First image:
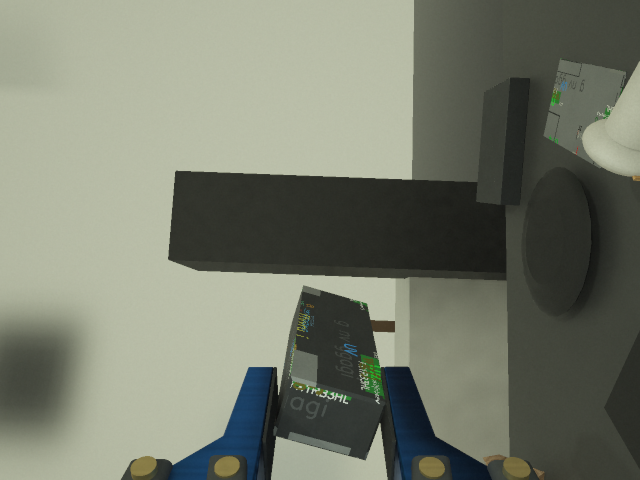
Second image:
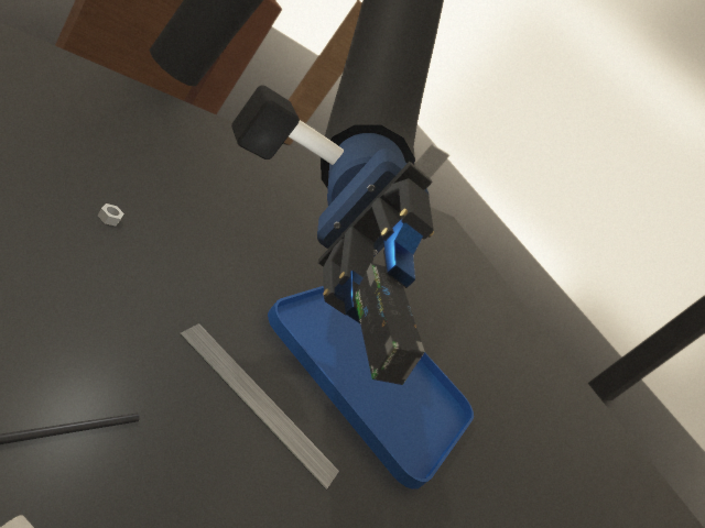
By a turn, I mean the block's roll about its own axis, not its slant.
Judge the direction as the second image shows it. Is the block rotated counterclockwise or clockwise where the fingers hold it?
Counterclockwise

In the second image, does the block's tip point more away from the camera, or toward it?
Toward

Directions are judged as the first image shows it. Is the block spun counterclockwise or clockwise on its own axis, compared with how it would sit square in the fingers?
Clockwise
